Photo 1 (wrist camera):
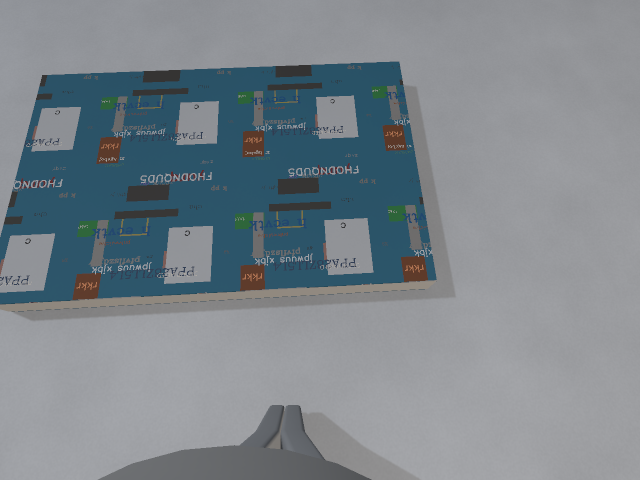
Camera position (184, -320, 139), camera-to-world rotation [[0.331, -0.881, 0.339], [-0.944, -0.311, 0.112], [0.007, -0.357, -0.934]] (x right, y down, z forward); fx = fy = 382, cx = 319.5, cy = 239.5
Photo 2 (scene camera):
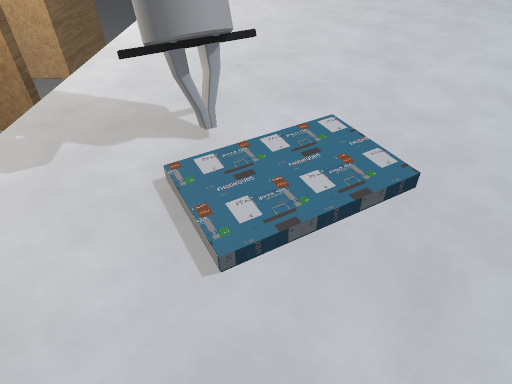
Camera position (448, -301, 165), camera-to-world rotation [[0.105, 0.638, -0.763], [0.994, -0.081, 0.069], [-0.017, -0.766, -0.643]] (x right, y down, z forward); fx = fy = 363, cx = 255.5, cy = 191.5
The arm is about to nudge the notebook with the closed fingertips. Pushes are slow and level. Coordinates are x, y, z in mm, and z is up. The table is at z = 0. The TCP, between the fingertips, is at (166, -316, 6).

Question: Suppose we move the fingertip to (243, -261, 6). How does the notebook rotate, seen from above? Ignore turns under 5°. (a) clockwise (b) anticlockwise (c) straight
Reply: c

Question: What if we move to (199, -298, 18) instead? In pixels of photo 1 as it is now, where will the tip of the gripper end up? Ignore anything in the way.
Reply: (268, 313)
